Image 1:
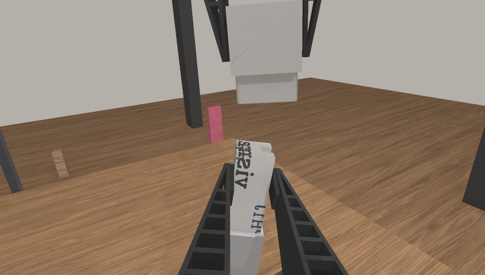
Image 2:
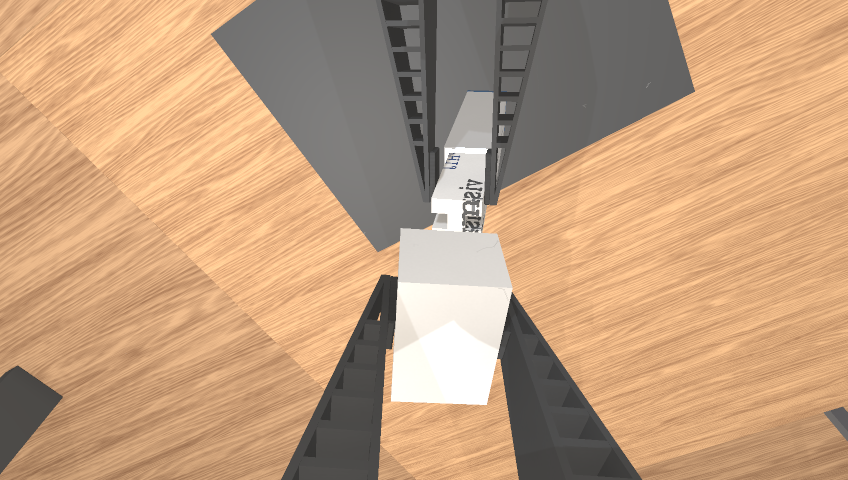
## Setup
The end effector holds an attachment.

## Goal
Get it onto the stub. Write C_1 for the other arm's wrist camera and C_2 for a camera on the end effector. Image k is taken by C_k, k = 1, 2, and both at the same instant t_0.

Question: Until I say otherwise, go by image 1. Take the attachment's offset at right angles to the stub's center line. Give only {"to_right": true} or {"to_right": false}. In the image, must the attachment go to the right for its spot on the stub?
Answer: {"to_right": false}
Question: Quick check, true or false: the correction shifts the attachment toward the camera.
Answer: True
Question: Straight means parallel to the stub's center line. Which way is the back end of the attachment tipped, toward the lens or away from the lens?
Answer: Toward the lens
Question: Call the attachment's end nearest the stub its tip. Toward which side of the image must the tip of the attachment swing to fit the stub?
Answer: Left
